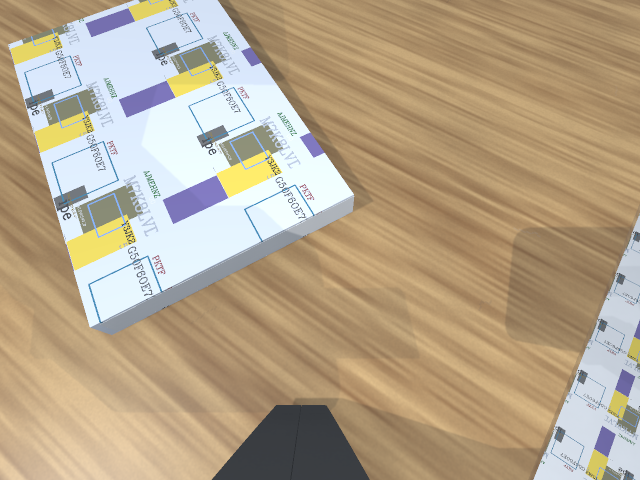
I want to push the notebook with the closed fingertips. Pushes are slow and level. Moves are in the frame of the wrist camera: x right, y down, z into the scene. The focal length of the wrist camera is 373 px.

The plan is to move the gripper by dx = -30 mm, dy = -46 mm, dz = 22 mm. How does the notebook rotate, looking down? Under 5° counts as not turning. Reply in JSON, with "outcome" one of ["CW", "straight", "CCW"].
{"outcome": "straight"}
